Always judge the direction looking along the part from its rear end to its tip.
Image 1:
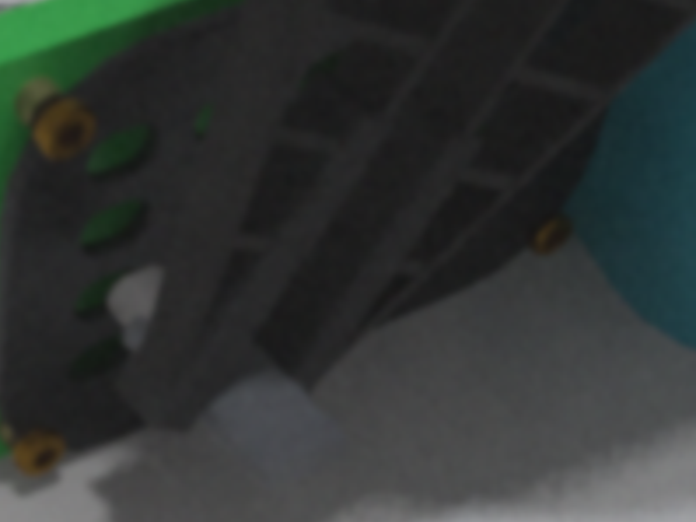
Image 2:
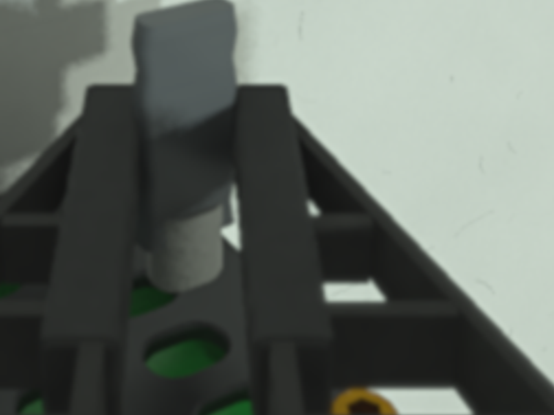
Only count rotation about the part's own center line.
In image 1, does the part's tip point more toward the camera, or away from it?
Away
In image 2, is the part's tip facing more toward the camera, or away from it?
Away
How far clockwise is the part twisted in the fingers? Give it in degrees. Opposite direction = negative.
-31
